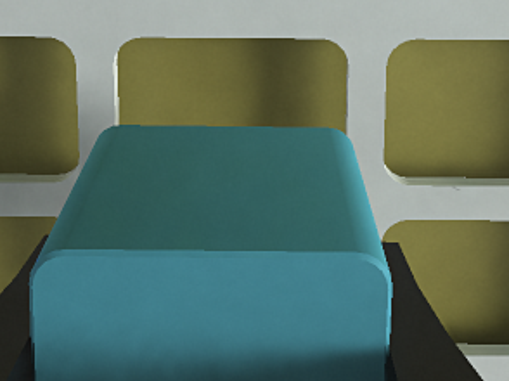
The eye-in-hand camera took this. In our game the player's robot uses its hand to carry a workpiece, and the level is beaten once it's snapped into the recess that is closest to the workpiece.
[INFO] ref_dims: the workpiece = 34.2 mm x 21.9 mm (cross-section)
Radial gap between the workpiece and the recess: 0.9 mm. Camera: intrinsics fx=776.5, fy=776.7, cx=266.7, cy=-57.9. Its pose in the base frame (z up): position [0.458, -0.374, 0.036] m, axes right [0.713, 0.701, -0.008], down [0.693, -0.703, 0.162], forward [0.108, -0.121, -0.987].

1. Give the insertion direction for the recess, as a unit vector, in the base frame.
[0.00, 0.00, -1.00]
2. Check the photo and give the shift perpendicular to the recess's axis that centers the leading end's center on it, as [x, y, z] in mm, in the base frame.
[-4.1, 4.2, 0.0]
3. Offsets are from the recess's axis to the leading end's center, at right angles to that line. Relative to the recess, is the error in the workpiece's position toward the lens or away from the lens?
Away from the lens
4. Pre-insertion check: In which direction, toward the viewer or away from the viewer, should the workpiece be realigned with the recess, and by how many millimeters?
Toward the viewer, 5.8 mm
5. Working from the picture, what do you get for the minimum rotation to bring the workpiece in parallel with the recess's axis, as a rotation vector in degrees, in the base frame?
[1, -1, 0]
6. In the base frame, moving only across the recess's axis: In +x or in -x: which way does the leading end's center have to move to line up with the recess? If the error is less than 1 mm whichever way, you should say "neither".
-x
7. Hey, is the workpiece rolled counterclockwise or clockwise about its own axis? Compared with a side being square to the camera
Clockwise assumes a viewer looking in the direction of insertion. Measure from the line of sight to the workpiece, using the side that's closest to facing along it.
counterclockwise
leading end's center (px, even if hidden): [224, 202]
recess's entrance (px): [231, 112]
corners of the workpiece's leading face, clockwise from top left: [98, 126], [350, 129], [345, 276], [100, 273]
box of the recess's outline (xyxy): [112, 37, 349, 185]
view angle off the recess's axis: 21.9°
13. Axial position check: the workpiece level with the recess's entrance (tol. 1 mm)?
no
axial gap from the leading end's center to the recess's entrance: 17.2 mm
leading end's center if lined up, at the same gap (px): [224, 161]
